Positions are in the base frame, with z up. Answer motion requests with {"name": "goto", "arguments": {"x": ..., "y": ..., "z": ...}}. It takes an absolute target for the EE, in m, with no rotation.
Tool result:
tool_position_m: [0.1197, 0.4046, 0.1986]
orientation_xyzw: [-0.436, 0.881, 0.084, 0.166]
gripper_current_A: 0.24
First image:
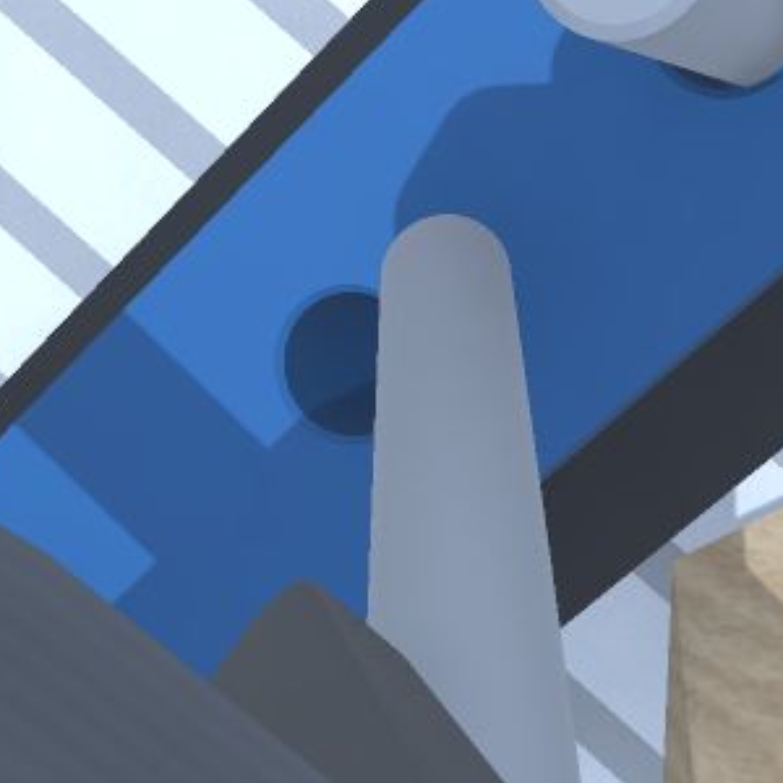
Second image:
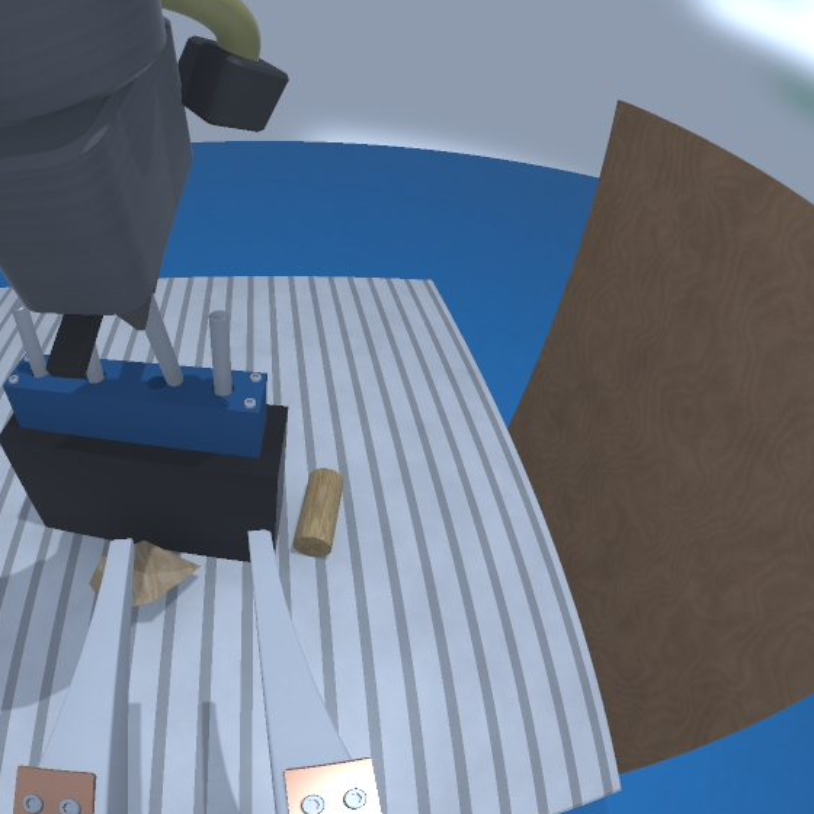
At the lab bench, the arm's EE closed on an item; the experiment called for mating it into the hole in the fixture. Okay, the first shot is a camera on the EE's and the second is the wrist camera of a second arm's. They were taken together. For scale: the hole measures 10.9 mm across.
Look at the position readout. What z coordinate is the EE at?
0.1986 m
